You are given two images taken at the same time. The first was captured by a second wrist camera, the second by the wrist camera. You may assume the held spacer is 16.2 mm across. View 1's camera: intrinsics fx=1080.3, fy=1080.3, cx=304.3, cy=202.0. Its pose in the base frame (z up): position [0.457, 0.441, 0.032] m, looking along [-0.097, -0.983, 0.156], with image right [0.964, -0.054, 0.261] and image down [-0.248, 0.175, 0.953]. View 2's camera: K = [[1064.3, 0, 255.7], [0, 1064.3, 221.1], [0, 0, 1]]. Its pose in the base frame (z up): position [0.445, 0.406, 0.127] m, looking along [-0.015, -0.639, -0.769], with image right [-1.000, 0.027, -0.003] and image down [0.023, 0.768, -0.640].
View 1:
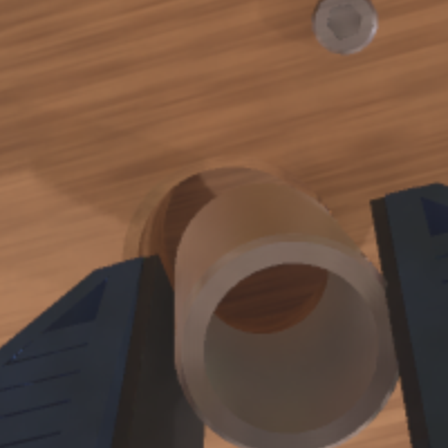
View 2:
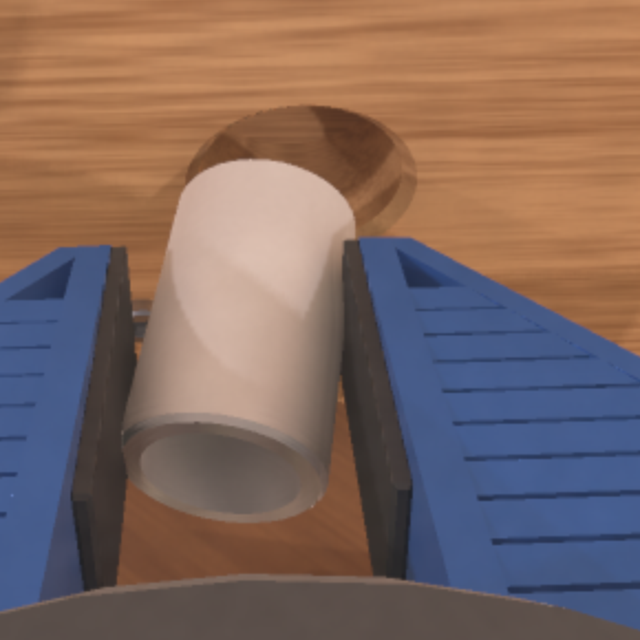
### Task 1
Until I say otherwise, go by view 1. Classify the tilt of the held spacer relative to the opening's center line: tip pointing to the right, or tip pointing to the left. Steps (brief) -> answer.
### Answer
Tip at (263, 270)
20 mm back along its center line: (284, 328)
If it were straight, that would be at (237, 334)
The difference has a component of 46.3 px to the right
At about 13.4 px/mm, that's 46.3 / 13.4 = 3.5 mm
Its back end leans asin(3.5 / 20) = 10° that way, so its tip points to the left
=> left
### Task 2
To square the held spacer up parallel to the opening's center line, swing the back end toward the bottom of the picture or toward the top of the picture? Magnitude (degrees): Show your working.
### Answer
Tip at (263, 270)
20 mm back along its center line: (284, 328)
If it were straight, that would be at (237, 334)
The difference has a component of 5.5 px toward the top of the picture
At about 12.96 px/mm, that's 5.5 / 12.96 = 0.4 mm
Its back end leans asin(0.4 / 20) = 1° that way, so its tip points toward the bottom of the picture
=> 1 degree down
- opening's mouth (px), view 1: (233, 267)
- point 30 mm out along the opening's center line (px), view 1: (180, 368)
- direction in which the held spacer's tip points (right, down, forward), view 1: [-0.12, -0.15, 0.98]
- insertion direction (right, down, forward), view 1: [0.06, -0.18, 0.98]
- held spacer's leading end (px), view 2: (266, 222)
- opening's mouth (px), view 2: (300, 189)
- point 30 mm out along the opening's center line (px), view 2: (323, 487)
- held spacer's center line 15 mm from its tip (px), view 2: (241, 359)
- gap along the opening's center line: 4.1 mm
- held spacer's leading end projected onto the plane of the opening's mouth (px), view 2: (264, 188)
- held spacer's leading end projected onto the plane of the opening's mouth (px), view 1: (267, 259)
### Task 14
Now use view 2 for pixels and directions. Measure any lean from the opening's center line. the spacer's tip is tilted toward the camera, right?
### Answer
no
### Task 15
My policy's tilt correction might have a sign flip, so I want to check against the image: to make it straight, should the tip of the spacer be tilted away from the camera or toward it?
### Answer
The tip should be tilted toward the camera.
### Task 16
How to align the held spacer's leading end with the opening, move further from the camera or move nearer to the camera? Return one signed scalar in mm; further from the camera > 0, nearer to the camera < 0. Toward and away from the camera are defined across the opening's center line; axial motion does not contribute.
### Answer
0.3
